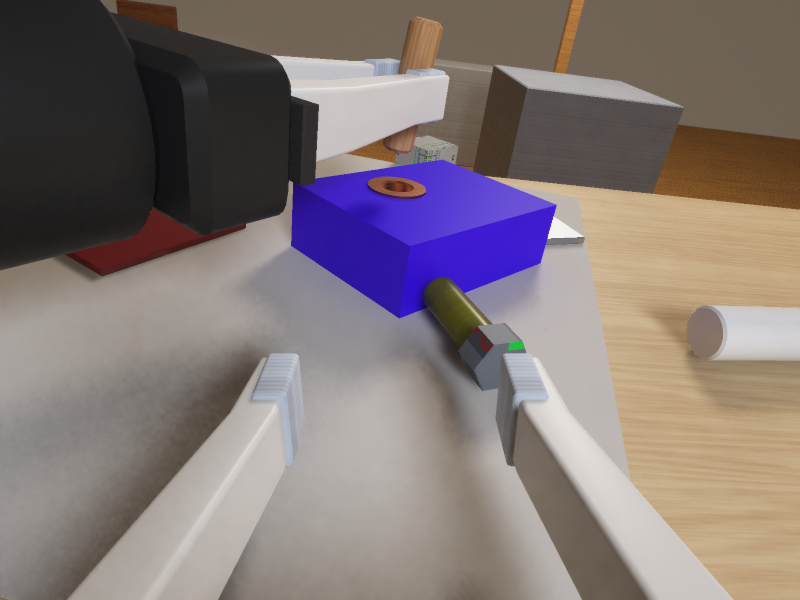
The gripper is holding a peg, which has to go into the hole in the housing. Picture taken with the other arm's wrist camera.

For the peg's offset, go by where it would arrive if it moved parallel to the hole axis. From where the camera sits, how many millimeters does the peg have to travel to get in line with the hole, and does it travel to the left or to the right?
2.6 mm, to the right
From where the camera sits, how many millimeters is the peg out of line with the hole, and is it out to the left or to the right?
2.6 mm, to the left
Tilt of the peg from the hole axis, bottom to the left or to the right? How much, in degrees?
left, 6 deg
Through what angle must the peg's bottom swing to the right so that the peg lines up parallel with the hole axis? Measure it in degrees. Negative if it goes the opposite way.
6
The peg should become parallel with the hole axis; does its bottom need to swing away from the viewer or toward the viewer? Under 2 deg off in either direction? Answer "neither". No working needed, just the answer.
neither
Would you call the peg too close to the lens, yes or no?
Yes
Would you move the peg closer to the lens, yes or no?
No
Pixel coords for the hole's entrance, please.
(397, 186)
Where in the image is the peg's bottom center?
(396, 149)
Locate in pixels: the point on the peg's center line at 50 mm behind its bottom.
(421, 43)
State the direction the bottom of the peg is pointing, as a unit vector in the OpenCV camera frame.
[-0.23, 0.85, 0.48]
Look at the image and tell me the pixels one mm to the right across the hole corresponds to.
1.9
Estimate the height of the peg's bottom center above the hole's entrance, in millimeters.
19.8 mm
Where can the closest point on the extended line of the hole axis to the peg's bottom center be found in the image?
(401, 148)
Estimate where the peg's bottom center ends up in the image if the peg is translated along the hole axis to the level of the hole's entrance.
(392, 187)
